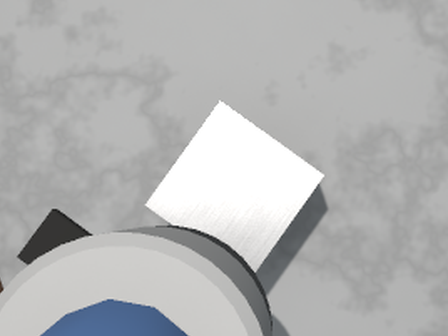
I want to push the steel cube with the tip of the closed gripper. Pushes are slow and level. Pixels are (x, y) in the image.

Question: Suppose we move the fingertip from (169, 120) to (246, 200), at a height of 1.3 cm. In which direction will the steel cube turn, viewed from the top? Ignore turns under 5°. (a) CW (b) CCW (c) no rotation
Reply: c
